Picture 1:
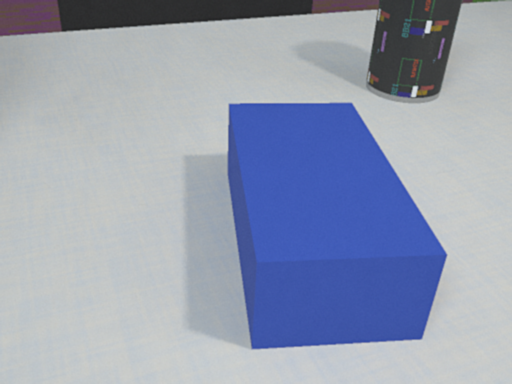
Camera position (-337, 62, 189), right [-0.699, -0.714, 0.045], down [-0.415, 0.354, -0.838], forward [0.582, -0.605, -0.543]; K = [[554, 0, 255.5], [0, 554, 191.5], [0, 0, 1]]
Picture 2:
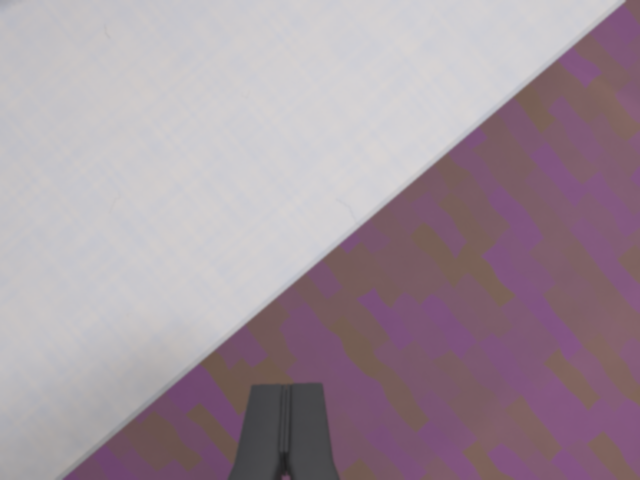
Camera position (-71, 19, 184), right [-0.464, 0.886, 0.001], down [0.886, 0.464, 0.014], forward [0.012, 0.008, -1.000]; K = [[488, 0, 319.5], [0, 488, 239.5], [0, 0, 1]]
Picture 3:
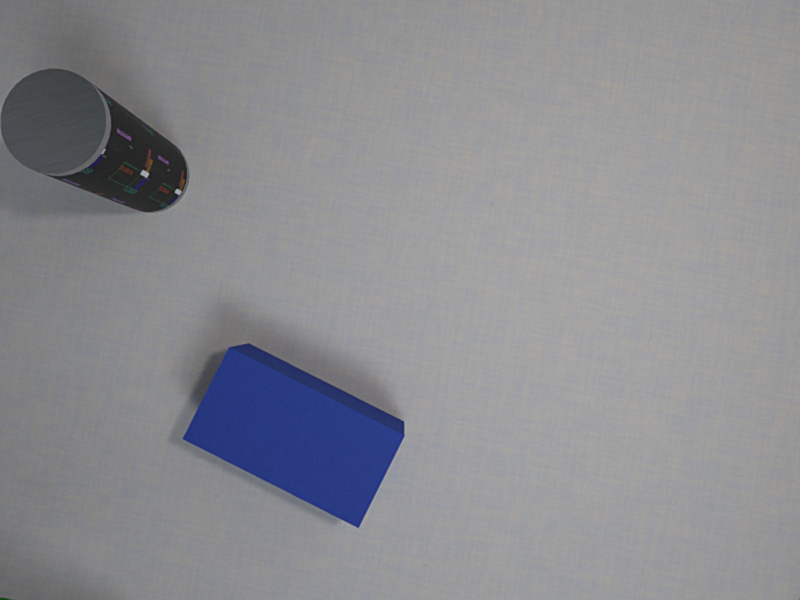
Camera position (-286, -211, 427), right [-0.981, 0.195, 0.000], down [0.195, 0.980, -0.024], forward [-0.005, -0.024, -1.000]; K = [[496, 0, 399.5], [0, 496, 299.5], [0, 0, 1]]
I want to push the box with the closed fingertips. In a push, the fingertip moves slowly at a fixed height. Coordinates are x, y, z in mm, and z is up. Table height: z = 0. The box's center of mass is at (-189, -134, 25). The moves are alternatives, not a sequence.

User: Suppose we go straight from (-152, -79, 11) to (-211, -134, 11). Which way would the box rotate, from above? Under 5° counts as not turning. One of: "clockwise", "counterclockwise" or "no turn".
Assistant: counterclockwise

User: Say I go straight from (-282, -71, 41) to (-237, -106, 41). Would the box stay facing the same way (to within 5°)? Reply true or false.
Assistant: true

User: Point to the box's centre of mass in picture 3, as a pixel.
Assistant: (300, 429)

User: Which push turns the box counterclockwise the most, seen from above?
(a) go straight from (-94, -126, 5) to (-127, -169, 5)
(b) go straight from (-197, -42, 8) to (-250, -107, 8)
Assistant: (b)
